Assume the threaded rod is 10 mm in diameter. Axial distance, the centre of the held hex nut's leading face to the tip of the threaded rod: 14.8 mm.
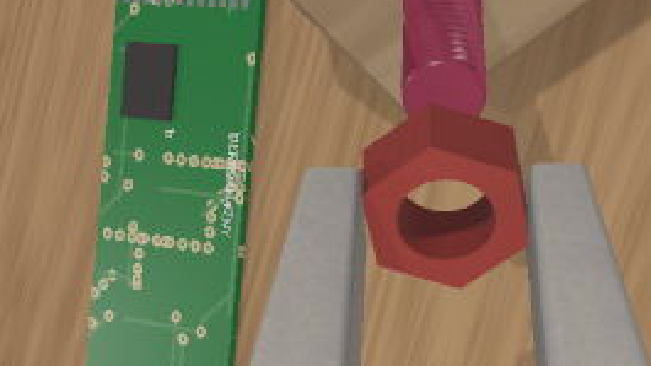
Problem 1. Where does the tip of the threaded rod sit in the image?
(444, 97)
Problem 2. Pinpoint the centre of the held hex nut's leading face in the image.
(445, 172)
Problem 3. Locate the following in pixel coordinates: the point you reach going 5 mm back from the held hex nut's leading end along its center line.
(445, 200)
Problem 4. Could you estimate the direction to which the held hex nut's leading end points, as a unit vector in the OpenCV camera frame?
[0.04, -0.61, 0.79]
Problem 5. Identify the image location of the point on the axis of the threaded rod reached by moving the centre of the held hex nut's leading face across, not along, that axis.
(444, 172)
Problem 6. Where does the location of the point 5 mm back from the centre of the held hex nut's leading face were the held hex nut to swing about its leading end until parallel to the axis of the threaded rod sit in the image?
(445, 200)
